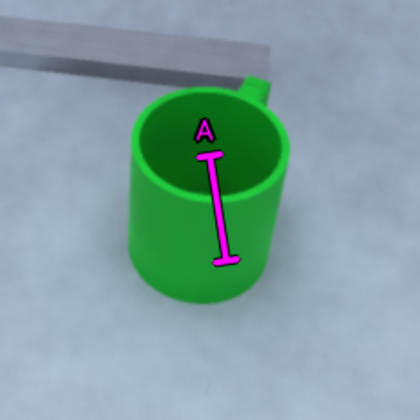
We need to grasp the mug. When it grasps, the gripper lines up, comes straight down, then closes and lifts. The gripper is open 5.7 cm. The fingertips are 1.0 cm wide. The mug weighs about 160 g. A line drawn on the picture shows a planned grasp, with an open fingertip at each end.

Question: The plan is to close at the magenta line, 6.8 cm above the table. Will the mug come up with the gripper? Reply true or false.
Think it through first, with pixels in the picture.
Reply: Open fingertips: [209, 155] and [226, 260]
Way in: clear.
The fingers overlap it by 0.7 cm from their tips.
Width at the pads: 0.3 cm
Once gripped, the pads press on it head-on.
Weight: about 160 g
Center of mass: [208, 194], 3.8 cm horizontally from the middle of where it's gripped
The pads can hold that.
Answer: true
